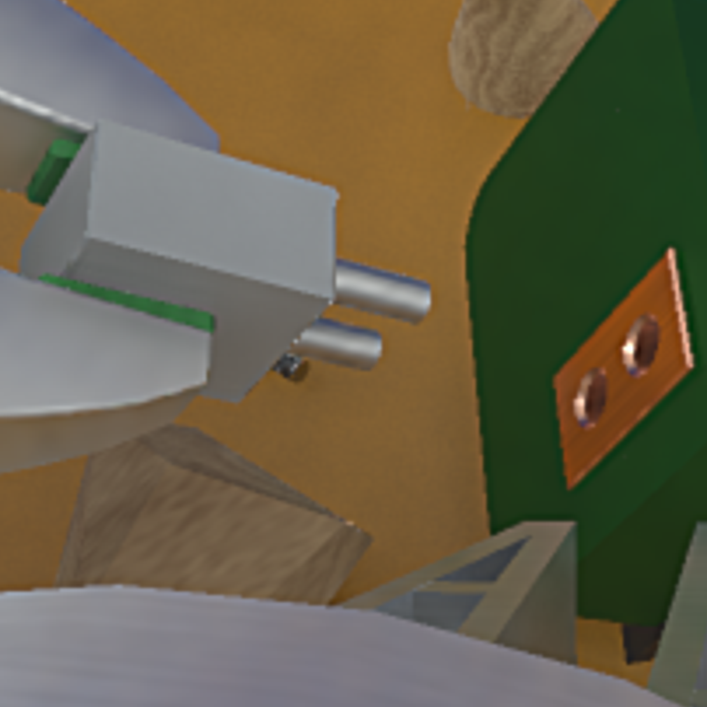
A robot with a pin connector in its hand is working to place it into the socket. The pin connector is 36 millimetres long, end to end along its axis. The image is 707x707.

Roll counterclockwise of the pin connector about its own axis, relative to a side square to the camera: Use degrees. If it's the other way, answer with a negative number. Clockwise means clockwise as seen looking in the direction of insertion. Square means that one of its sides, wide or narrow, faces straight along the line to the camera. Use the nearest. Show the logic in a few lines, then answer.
Across its leading end, its midline runs from [395, 309] to [395, 345]
Square to the camera, that would run from [400, 307] to [391, 347]
So it's rolled about 32° counterclockwise
Answer: 32
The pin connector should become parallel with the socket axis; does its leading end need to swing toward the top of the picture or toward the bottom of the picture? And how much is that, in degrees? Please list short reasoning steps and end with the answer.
Leading end at [395, 327]
30 mm back along its center line: [112, 256]
If it were straight, that would be at [108, 262]
The difference has a component of 6.6 px toward the top of the picture
At about 10.14 px/mm, that's 6.6 / 10.14 = 0.7 mm
Its tail end leans asin(0.7 / 30) = 1° that way, so its leading end points toward the bottom of the picture
Answer: 1° up
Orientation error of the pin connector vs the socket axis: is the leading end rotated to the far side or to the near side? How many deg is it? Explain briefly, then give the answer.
If it were straight, the pin connector would be seen about 69° from end-on
It's seen about 68° from end-on
Its tail end leans 69 - 68 = 1° to the near side, so its leading end points to the far side
Answer: 1° to the far side
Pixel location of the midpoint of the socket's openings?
[616, 371]
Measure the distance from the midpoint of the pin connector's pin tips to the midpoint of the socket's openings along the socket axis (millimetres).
27.5
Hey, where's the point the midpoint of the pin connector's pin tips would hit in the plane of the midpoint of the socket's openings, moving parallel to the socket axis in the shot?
[613, 376]
